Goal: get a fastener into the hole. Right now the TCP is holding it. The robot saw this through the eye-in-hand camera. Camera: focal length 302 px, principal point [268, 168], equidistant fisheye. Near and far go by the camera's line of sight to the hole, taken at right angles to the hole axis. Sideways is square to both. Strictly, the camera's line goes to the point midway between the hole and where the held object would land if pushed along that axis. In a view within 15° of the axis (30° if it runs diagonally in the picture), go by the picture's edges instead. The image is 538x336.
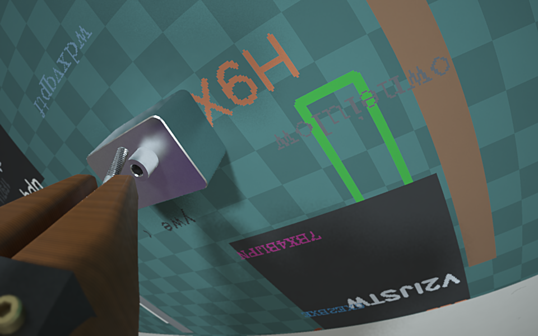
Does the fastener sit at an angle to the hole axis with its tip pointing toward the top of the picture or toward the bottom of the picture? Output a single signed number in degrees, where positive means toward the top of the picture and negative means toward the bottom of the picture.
16
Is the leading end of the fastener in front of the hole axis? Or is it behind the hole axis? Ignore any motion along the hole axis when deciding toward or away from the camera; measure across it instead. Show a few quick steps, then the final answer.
Tip at [123, 151], hole at [136, 170]
Gap along the axis ≈ 1.9 mm
Pushed straight in, it lands at [126, 147]
Its miss has a component of 9.9 px toward the viewer
Scale that way ≈ 1.91 px/mm
Offset = 9.9 / 1.91 = 5.2 mm
Final answer: In front
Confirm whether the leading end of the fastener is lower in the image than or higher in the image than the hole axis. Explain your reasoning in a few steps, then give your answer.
Tip at [123, 151], hole at [136, 170]
Gap along the axis ≈ 1.9 mm
Pushed straight in, it lands at [126, 147]
Its miss has a component of 22.6 px toward the top of the picture
Scale that way ≈ 3.05 px/mm
Offset = 22.6 / 3.05 = 7.4 mm
Final answer: Higher
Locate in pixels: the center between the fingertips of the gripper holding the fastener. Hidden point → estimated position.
[106, 185]
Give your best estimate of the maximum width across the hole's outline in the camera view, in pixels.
13 px
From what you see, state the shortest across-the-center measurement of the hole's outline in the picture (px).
8 px
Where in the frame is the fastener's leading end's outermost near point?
[125, 148]
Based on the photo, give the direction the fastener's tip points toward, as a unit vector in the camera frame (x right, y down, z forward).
[0.04, -0.77, 0.64]
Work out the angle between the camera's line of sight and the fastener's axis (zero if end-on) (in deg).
54°
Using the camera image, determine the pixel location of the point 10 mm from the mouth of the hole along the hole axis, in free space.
[120, 190]
